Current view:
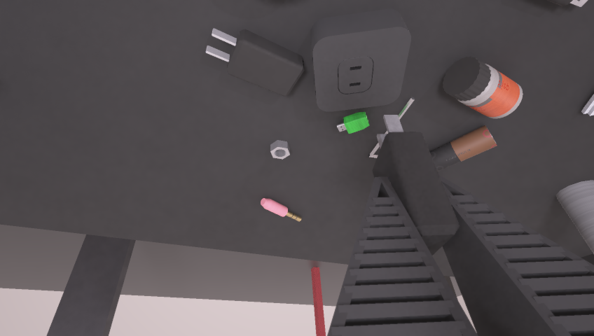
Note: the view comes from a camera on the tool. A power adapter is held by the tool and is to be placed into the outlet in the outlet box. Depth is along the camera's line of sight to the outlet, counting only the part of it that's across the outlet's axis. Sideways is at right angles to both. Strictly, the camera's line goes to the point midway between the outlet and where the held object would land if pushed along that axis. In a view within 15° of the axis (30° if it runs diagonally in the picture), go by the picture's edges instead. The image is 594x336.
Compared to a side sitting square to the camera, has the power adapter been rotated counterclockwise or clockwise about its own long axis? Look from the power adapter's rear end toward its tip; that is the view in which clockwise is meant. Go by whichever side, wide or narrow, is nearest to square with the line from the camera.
clockwise
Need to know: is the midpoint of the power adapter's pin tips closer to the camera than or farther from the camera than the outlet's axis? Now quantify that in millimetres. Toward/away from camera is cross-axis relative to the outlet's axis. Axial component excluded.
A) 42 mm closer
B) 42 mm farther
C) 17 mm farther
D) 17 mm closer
D
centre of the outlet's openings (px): (355, 76)
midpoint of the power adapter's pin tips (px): (386, 125)
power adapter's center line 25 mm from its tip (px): (399, 167)
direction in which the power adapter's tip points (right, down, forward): [-0.05, -0.80, 0.60]
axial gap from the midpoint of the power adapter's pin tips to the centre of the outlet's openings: 64 mm
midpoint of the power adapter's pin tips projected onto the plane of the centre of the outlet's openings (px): (362, 49)
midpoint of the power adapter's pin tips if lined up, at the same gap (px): (375, 151)
